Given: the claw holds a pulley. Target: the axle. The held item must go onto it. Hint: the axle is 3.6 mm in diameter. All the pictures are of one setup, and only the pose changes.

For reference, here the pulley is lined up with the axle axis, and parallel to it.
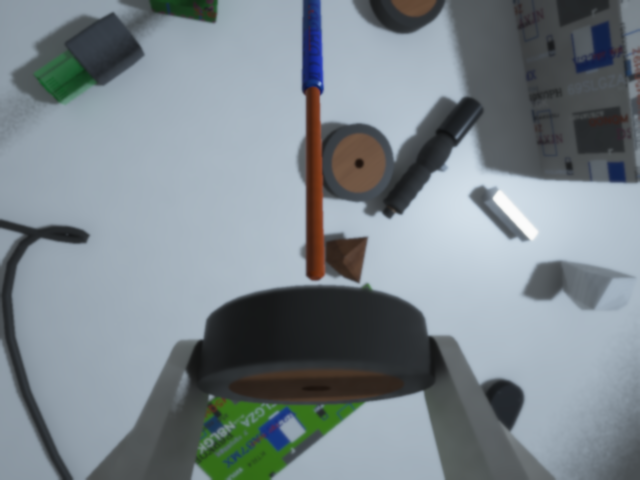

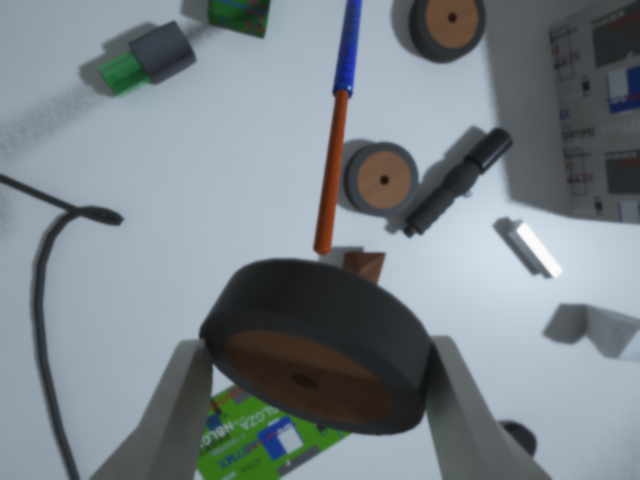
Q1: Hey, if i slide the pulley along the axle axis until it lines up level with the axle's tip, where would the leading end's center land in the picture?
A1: (332, 256)

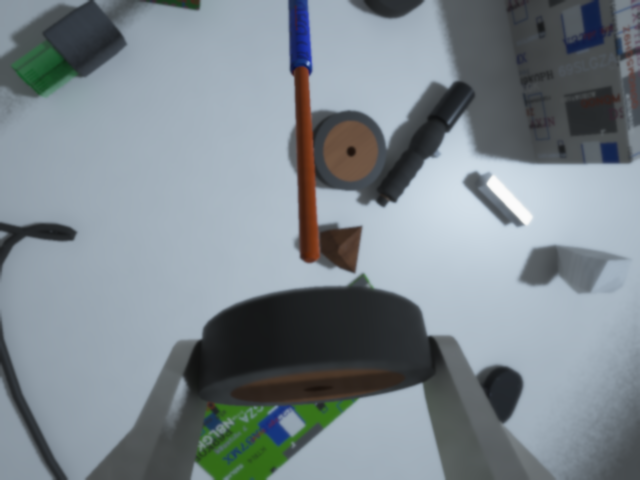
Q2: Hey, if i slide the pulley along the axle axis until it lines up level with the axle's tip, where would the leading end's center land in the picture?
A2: (310, 270)

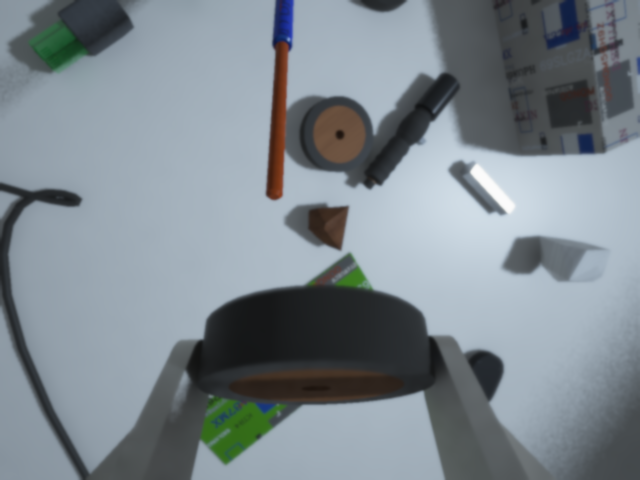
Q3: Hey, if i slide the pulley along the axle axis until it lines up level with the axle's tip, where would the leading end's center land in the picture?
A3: (314, 198)

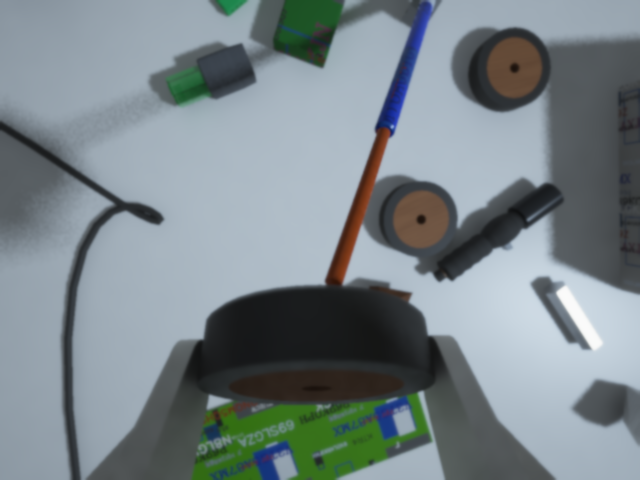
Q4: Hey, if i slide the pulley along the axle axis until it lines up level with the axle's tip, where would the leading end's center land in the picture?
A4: (332, 279)

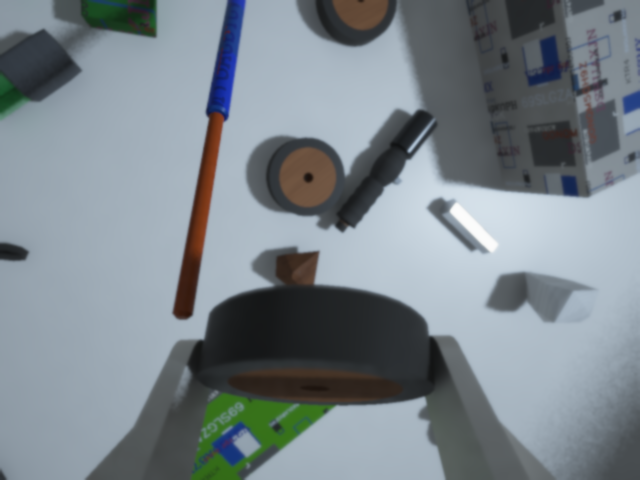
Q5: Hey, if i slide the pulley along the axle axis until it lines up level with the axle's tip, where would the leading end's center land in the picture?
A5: (317, 311)

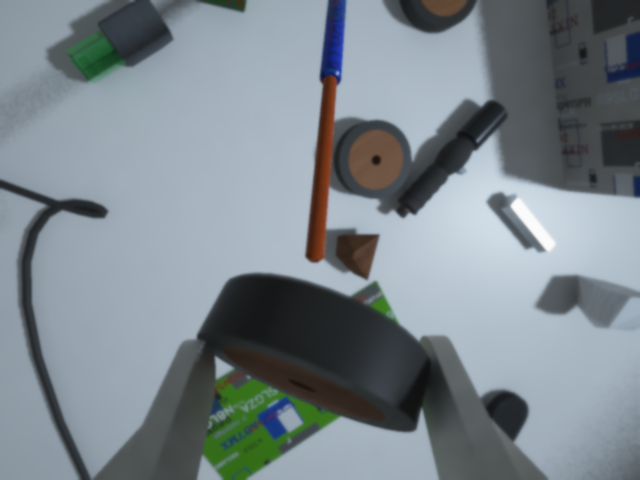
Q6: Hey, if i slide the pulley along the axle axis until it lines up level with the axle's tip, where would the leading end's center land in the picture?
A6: (328, 263)

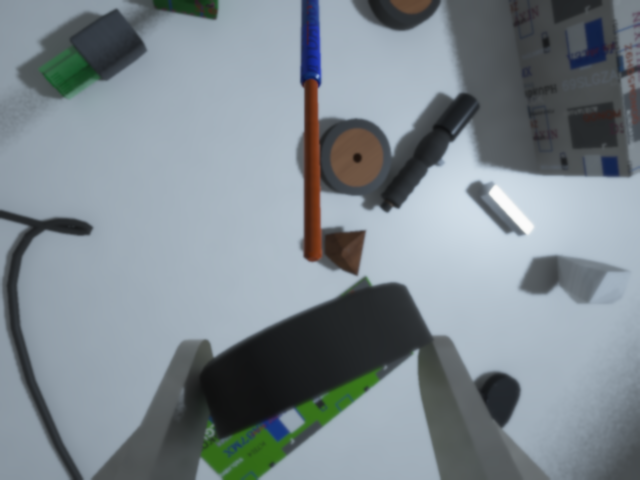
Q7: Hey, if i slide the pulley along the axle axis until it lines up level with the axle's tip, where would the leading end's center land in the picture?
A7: (306, 255)
